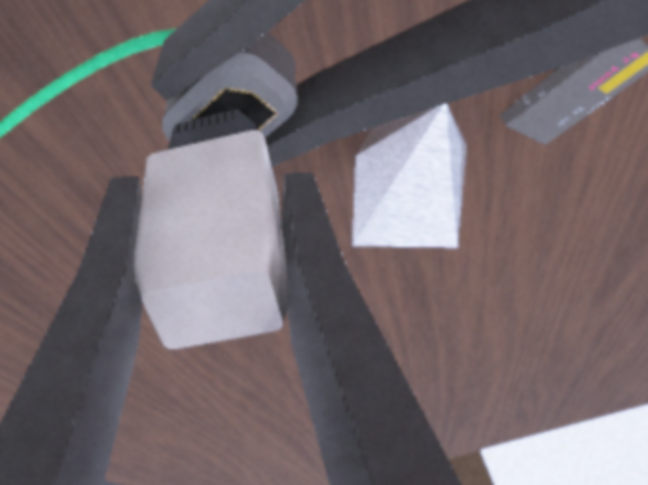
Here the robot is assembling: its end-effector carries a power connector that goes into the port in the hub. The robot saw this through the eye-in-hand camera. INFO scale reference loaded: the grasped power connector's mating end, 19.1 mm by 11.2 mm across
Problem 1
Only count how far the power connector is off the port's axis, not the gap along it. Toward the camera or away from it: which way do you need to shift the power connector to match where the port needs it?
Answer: Toward
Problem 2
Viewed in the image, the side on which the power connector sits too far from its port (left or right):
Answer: Left
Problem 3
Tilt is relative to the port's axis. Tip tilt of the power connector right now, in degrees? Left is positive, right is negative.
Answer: +3°
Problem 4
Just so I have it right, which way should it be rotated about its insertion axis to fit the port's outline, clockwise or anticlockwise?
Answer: Anticlockwise
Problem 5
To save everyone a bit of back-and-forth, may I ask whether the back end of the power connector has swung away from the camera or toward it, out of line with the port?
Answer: Toward
